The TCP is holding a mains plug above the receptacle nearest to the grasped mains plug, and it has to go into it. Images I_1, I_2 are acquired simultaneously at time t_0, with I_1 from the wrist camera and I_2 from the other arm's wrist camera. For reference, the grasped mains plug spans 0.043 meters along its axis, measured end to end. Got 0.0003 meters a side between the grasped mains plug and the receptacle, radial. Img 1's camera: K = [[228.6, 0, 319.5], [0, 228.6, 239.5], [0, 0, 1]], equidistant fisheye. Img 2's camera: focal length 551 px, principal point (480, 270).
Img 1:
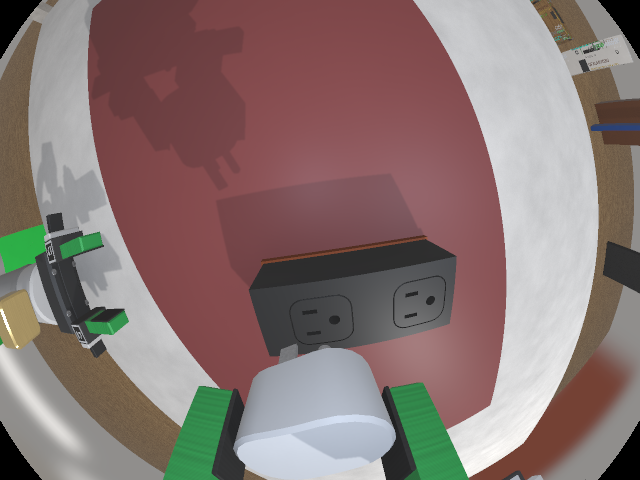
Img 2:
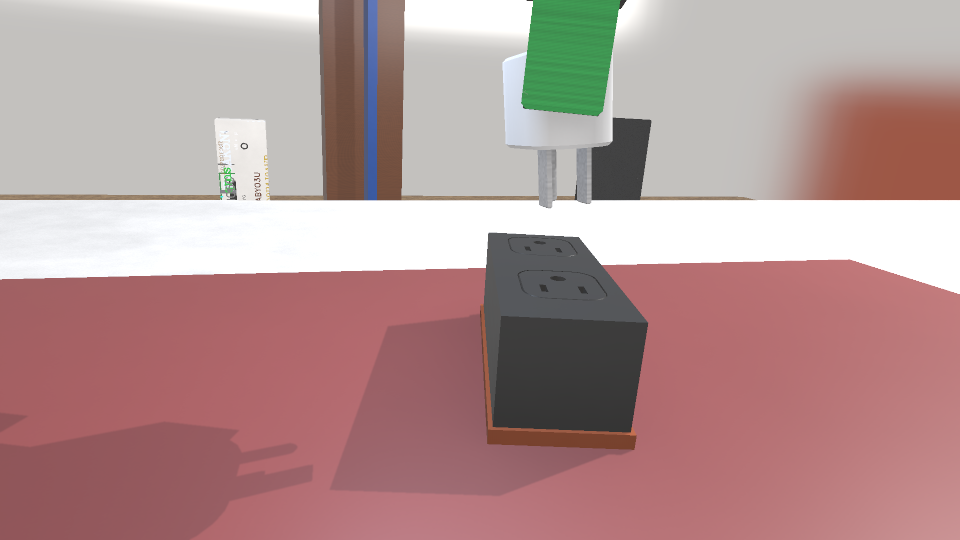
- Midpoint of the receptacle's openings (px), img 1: (322, 321)
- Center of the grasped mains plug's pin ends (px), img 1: (310, 355)
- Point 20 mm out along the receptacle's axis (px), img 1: (324, 348)
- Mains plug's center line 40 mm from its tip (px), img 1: (312, 447)
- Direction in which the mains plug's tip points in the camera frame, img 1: [-0.05, -0.13, 0.99]
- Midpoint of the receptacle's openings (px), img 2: (560, 284)
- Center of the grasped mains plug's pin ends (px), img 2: (557, 202)
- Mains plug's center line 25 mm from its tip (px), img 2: (556, 118)
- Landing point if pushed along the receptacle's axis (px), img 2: (549, 288)
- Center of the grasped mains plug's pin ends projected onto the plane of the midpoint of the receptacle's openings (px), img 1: (310, 315)

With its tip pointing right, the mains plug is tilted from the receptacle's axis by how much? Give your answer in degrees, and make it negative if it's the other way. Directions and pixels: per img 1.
-1

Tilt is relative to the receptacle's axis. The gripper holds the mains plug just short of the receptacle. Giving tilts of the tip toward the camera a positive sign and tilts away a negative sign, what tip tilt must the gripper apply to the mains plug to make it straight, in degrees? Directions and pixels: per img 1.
+7°

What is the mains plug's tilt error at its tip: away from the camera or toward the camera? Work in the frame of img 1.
The tip is off by 7° away from the camera.

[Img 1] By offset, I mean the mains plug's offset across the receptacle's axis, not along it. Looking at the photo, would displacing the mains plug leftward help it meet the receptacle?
No

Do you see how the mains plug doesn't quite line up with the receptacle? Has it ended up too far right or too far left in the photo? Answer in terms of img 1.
It's ended up too far left.

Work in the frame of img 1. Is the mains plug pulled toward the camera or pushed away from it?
pulled

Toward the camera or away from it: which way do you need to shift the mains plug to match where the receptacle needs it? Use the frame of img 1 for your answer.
Away

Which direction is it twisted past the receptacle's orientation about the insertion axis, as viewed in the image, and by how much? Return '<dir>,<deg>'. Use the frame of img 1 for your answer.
counterclockwise,17
